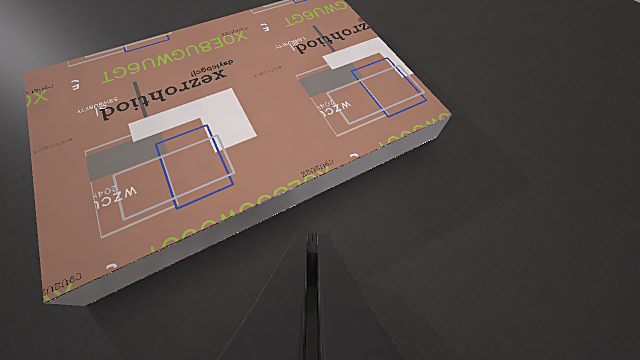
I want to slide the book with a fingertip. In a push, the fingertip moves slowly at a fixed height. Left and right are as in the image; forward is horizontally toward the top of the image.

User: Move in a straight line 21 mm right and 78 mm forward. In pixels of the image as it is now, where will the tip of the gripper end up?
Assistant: (348, 119)

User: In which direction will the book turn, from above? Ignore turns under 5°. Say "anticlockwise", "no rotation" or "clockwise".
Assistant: anticlockwise

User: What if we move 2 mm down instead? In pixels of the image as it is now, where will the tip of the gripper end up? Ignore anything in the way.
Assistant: (312, 249)

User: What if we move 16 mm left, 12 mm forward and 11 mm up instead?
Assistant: (277, 217)

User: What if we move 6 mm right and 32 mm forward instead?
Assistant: (323, 188)
